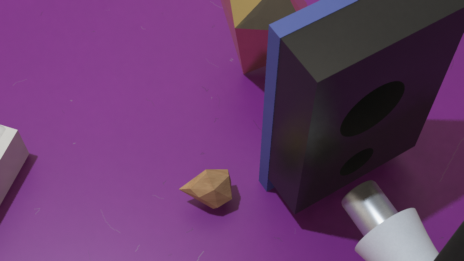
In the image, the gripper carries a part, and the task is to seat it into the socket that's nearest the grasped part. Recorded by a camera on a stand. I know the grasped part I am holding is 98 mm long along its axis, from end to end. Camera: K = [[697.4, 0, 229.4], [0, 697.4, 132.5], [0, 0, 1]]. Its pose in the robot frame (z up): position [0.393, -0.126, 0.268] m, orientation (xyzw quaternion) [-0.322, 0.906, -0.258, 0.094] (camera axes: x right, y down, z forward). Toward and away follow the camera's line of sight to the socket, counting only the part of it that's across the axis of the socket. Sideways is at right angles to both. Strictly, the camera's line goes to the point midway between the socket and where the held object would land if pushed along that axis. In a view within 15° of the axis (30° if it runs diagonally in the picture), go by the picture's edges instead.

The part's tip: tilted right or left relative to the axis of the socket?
Right
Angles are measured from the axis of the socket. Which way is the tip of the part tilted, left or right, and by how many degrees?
Right, 2 degrees
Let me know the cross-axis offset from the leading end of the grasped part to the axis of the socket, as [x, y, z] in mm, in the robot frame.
[-2.4, -6.6, 1.4]
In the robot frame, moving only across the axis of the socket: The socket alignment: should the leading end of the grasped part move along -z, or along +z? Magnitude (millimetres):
+z, 1.4 mm
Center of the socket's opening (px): x=356, y=162
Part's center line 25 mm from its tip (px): x=396, y=245
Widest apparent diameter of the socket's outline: 41 px
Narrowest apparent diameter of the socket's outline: 13 px
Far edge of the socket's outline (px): x=360, y=167
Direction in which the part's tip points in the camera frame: [-0.50, -0.75, 0.44]
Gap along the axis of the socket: 10.4 mm
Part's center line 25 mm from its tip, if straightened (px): x=398, y=244
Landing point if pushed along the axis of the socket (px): x=341, y=172
